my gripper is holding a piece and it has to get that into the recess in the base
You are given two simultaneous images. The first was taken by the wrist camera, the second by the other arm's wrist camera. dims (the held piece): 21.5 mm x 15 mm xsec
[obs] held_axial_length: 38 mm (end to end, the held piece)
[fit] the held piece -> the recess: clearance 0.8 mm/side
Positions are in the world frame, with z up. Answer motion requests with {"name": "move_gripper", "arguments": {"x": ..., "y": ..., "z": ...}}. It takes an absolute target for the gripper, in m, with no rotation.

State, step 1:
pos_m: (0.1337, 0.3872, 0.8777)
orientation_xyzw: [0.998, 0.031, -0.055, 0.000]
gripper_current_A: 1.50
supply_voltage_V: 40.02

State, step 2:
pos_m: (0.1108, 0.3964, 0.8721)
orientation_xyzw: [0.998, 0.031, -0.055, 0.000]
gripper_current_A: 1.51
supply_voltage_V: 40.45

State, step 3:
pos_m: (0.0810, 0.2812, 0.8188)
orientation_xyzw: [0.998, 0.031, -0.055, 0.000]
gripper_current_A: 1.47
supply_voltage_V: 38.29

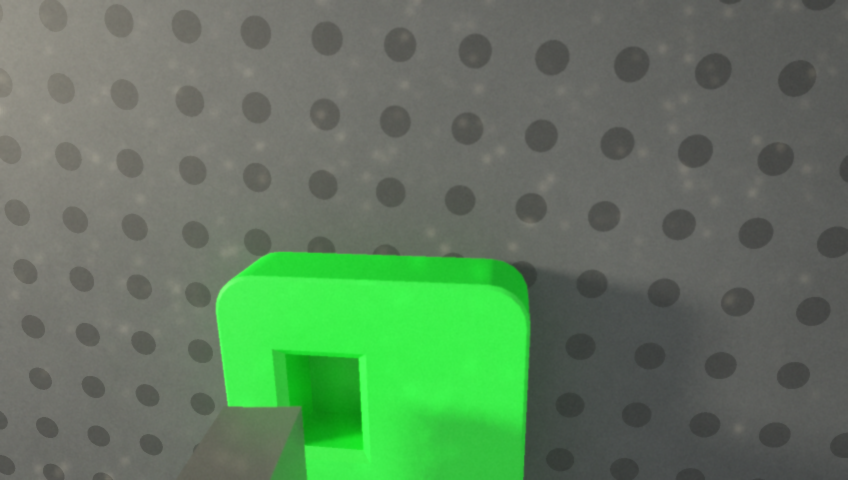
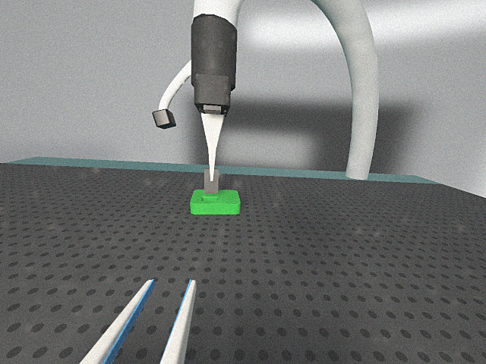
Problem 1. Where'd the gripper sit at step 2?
(0.1108, 0.3964, 0.8721)

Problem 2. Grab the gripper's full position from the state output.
(0.0810, 0.2812, 0.8188)

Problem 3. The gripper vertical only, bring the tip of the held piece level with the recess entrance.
{"name": "move_gripper", "arguments": {"x": 0.0810, "y": 0.2812, "z": 0.8054}}
